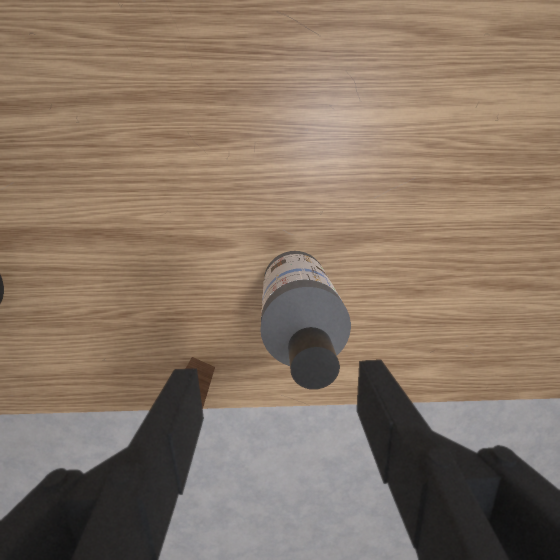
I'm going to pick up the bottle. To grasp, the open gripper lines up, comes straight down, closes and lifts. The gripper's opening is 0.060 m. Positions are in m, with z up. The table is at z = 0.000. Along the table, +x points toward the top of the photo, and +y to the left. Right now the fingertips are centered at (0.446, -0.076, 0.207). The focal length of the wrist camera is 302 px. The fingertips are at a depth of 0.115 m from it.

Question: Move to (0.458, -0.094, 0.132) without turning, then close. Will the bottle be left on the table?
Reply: Yes.

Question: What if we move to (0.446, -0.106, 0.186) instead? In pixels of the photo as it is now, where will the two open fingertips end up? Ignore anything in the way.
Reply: (278, 362) and (411, 355)

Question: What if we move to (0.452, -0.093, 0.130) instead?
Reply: (255, 300) and (352, 296)

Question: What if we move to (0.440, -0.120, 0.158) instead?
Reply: (303, 340) and (412, 335)

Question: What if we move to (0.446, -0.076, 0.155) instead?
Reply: (221, 329) and (331, 324)
